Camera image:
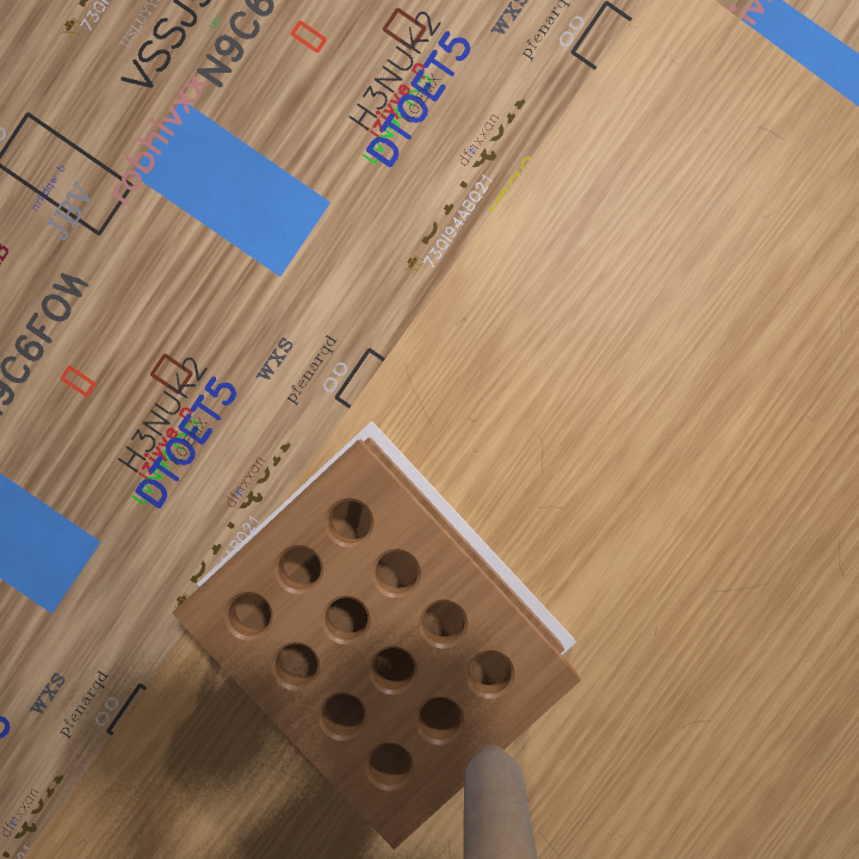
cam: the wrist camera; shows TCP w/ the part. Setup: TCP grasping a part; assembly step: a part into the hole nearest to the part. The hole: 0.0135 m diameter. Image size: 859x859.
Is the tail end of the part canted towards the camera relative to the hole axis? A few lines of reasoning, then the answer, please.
If it were straight, the part would be seen about 33° from end-on
It's seen about 29° from end-on
Its tail end leans 33 - 29 = 4° towards the camera, so its tip points away from the camera
=> yes
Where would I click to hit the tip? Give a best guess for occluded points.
[492, 760]
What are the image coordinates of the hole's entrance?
[490, 674]
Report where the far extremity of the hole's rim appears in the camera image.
[493, 695]
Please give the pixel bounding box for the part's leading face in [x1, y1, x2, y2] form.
[476, 744, 508, 777]
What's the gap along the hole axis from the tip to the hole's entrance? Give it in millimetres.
43.2 mm
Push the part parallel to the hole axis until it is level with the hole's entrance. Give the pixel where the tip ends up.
[480, 674]
